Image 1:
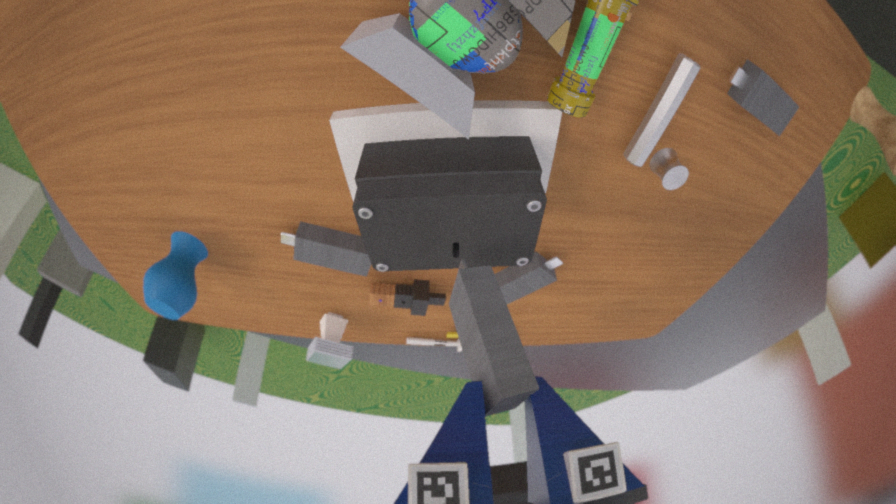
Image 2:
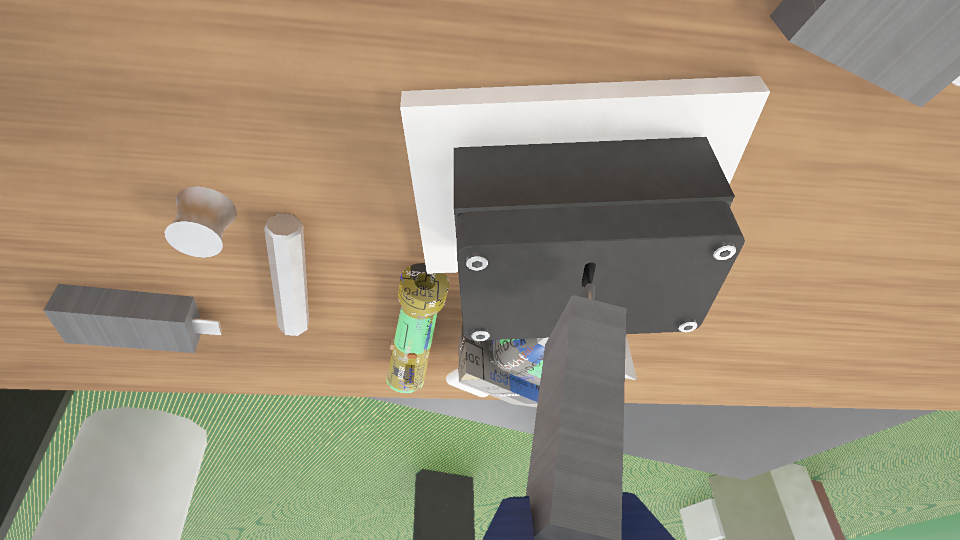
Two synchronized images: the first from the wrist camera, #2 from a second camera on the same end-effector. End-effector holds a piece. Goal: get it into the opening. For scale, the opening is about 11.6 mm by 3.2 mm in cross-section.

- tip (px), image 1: [461, 265]
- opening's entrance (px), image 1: [456, 250]
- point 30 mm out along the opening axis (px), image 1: [459, 307]
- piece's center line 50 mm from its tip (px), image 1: [496, 368]
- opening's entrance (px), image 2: [588, 275]
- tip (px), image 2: [585, 294]
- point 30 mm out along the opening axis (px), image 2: [607, 367]
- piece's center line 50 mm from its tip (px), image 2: [571, 473]
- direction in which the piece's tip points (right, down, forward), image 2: [0.18, -0.77, 0.61]
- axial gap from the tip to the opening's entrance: 8 mm
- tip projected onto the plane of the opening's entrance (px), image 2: [581, 272]
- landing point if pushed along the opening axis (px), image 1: [460, 252]

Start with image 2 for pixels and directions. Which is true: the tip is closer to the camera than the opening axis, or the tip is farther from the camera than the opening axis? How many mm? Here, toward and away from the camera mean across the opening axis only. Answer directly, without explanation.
closer, 2 mm

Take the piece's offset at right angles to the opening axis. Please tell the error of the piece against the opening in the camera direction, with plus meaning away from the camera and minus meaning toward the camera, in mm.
-2 mm

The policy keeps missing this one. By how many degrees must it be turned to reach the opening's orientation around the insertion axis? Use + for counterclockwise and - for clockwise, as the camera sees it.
11°

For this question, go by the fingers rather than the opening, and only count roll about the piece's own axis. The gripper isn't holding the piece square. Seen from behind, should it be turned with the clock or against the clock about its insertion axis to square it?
It should be turned against the clock.

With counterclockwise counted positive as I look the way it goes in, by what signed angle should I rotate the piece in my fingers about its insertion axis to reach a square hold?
11°

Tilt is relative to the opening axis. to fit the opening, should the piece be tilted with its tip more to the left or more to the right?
left

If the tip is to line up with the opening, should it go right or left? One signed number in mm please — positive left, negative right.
-2

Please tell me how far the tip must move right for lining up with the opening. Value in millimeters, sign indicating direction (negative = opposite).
2

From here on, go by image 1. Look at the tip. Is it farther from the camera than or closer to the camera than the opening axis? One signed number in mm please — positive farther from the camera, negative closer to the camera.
2

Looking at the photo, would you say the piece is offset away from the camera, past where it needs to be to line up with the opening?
Yes
